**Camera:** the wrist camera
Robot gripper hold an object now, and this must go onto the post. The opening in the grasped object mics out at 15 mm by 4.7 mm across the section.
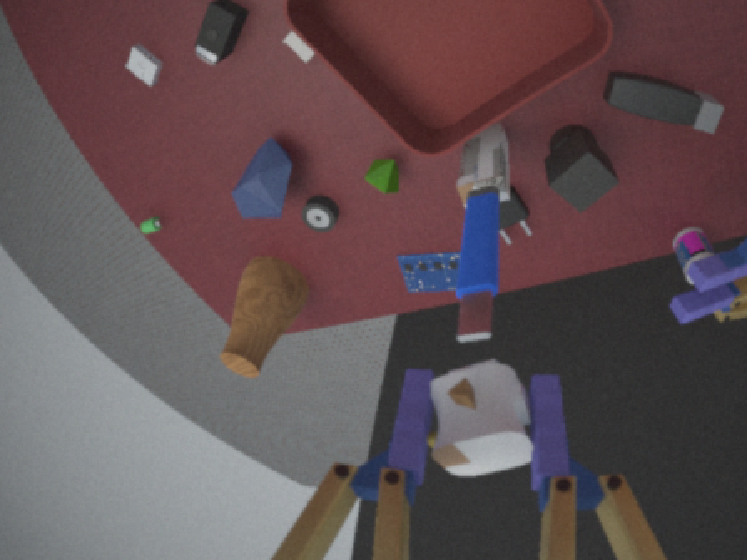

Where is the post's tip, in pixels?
[474, 338]

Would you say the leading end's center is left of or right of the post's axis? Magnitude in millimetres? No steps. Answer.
0.9 mm right

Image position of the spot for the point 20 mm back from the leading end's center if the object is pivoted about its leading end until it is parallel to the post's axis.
[471, 419]

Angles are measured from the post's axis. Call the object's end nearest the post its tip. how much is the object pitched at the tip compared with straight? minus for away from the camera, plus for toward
-4.6°

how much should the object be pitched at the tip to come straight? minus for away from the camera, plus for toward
+4.6°

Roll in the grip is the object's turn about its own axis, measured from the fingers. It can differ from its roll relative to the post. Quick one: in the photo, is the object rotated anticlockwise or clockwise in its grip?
It's rotated anticlockwise in its grip.

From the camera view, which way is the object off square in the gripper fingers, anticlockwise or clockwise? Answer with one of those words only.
anticlockwise

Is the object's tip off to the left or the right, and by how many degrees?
The left, 8.7°

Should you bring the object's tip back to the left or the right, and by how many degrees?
The right, 8.7°

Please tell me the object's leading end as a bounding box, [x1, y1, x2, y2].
[447, 358, 501, 382]

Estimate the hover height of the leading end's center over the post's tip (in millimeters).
13.5

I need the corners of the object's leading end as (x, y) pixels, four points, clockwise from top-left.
[447, 371], [495, 358], [501, 369], [455, 382]

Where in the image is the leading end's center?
[474, 370]

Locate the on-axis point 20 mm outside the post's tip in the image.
[471, 383]

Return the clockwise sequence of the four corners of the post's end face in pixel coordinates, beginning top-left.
[458, 339], [488, 335], [489, 338], [460, 342]

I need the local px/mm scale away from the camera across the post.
1.5
